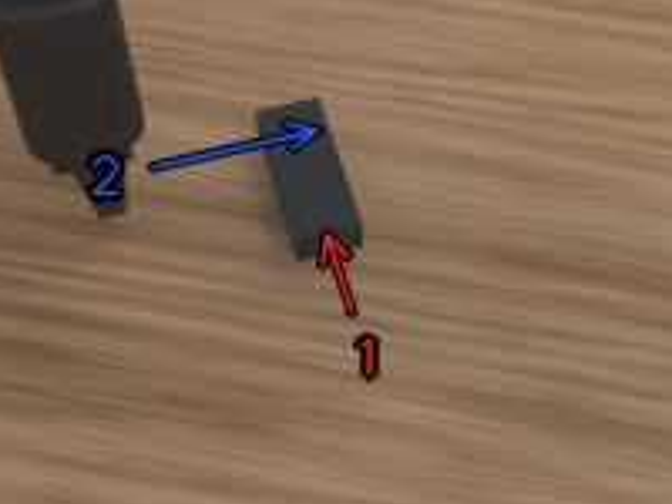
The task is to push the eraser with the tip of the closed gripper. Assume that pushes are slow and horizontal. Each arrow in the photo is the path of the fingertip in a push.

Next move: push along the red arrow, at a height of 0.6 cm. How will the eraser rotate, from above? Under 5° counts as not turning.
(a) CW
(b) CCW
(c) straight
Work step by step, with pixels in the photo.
The push goes from [352, 312] to [327, 235].
In the photo, it goes mostly up.
The center of mass is at [308, 177].
The push's line passes through the center of mass.
Pushing up, through the center of mass, slides it with almost no turn.
Answer: c
